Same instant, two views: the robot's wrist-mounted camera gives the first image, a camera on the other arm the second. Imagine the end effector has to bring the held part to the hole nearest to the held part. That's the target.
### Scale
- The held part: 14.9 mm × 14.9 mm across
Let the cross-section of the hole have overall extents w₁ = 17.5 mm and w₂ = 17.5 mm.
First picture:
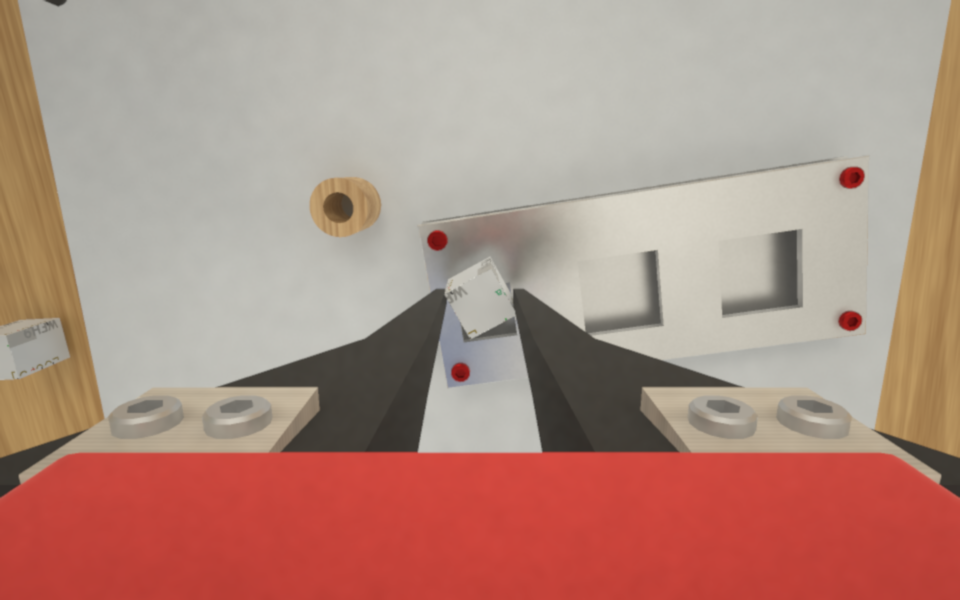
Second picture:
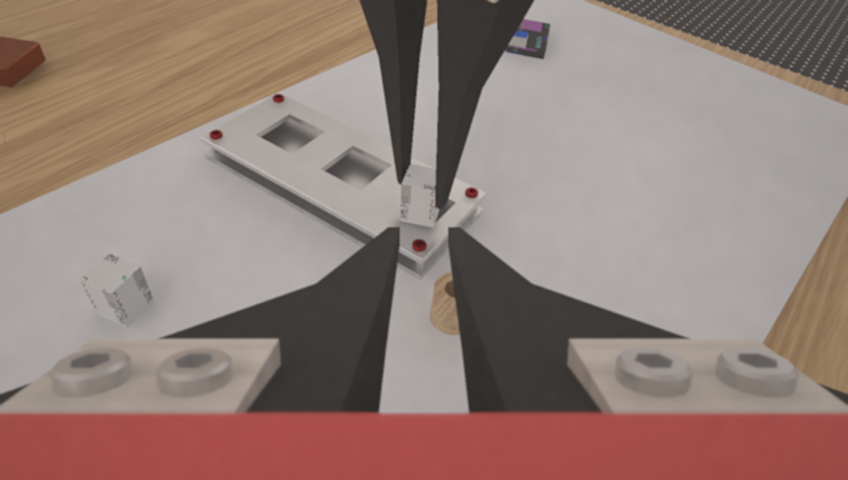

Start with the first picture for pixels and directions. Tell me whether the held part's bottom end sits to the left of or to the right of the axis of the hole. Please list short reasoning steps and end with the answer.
Leading end at (480, 288), hole at (486, 313)
Gap along the axis ≈ 0.5 mm
Pushed straight in, it lands at (480, 288)
Its miss has a component of 5.6 px left
Scale that way ≈ 3.16 px/mm
Offset = 5.6 / 3.16 = 1.8 mm
Answer: Left

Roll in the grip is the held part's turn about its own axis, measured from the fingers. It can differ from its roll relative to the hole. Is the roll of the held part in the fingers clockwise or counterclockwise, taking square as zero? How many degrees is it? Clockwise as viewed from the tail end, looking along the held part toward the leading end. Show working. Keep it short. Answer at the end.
Across its leading end, its midline runs from (460, 299) to (501, 277)
Square in the fingers, that would run from (457, 288) to (504, 288)
So it's rolled about 29° counterclockwise
Answer: 29° counterclockwise

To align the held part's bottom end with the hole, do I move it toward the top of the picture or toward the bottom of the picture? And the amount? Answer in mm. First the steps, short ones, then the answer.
Leading end at (480, 288), hole at (486, 313)
Gap along the axis ≈ 0.5 mm
Pushed straight in, it lands at (480, 288)
Its miss has a component of 25.0 px toward the top of the picture
Scale that way ≈ 3.07 px/mm
Offset = 25.0 / 3.07 = 8.1 mm
Answer: 8.1 mm down

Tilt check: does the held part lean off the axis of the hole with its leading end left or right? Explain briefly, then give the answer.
Leading end at (480, 288)
20 mm back along its center line: (480, 303)
If it were straight, that would be at (478, 304)
The difference has a component of 2.7 px right
At about 3.62 px/mm, that's 2.7 / 3.62 = 0.7 mm
Its tail end leans asin(0.7 / 20) = 2° that way, so its leading end points left
Answer: Left

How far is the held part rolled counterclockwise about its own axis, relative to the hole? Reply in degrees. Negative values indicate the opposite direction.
20

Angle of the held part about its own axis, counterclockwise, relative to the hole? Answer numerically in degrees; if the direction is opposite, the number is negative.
20
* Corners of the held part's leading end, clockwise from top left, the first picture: (448, 279), (490, 256), (512, 297), (471, 319)
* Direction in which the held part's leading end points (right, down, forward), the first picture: [0.00, -0.24, 0.97]
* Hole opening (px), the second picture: (429, 204)
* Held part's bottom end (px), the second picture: (420, 213)
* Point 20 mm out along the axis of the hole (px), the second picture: (433, 170)
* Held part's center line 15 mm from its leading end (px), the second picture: (422, 187)
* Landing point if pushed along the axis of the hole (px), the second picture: (420, 214)

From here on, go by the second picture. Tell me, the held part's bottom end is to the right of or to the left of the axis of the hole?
Left
